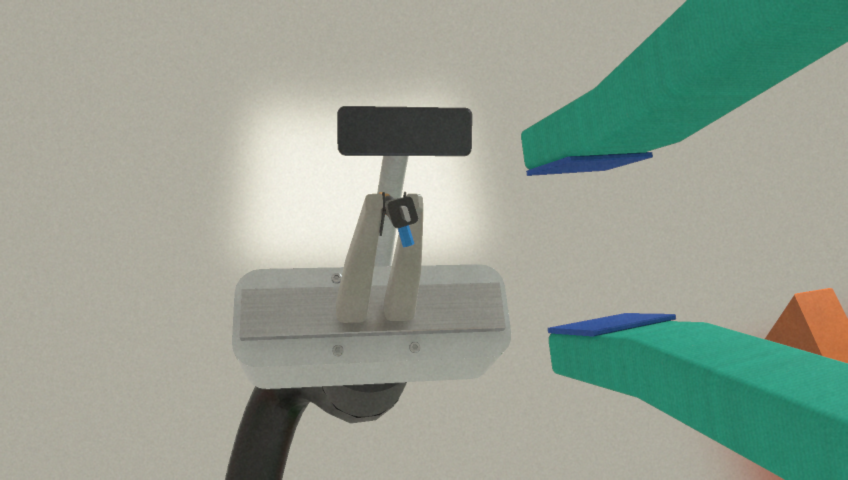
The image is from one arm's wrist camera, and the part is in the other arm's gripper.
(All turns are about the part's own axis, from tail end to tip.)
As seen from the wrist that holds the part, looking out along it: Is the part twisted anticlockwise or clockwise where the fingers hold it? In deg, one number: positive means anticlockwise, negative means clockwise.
-17
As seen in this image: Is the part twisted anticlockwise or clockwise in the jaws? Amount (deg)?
17 degrees anticlockwise
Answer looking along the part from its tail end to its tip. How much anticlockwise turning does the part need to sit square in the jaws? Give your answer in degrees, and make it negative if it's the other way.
+17
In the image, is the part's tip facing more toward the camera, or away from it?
toward
